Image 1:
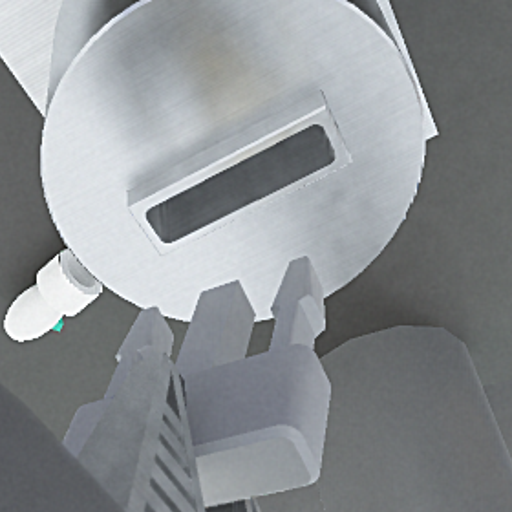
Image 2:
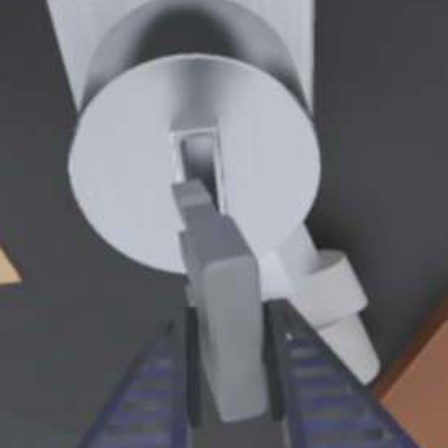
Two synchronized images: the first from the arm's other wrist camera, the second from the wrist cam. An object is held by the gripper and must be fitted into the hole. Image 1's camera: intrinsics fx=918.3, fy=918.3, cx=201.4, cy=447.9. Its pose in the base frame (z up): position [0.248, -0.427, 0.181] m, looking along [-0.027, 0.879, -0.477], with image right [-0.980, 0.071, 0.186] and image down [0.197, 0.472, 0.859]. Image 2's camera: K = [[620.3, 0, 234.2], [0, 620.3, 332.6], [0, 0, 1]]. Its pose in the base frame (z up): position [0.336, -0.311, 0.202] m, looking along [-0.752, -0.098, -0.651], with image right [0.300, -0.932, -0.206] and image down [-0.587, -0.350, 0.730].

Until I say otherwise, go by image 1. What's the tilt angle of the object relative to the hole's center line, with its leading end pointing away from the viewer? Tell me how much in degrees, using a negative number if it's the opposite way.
8
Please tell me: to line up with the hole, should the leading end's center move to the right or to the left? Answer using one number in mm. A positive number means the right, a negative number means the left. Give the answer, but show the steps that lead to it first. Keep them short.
Leading end at (229, 301), hole at (238, 186)
Gap along the axis ≈ 26.3 mm
Pushed straight in, it lands at (216, 211)
Its miss has a component of 25.0 px to the left
Scale that way ≈ 5.61 px/mm
Offset = 25.0 / 5.61 = 4.5 mm
=> 4.5
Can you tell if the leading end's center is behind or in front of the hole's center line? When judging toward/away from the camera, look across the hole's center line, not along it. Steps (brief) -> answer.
Image 1: leading end at (229, 301), hole at (238, 186)
Image 2: leading end at (193, 240), hole at (202, 195)
Let g be the gap along the axis, d the offset away from image 1's camera, and s the offset to the right in image 1
s ≈ -4.5 mm
In image 1 it looks 17.3 mm out along the axis: 0.53 g + 0.85 d + 0.02 s = 17.3
In image 2 it looks 10.4 mm out along the axis: 0.57 g - 0.22 d + 0.79 s = 10.4
Solving: g = 26.1 mm, d = 4.2 mm
=> Behind
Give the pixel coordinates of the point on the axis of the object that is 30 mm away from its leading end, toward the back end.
(193, 418)
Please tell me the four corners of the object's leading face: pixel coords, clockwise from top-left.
(139, 310), (307, 255), (324, 292), (158, 343)
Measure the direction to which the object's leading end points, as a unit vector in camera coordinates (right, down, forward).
[0.19, -0.65, 0.73]
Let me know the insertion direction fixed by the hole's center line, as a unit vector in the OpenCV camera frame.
[-0.06, -0.73, 0.68]
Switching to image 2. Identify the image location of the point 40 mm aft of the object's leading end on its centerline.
(233, 336)
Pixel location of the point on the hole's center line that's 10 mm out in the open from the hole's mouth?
(203, 217)
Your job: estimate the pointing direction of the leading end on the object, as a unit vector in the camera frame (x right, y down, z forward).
[-0.25, -0.57, 0.78]
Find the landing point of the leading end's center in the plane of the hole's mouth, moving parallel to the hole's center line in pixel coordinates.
(191, 178)
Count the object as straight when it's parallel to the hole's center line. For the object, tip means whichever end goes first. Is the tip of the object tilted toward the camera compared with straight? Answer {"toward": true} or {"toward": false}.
{"toward": false}
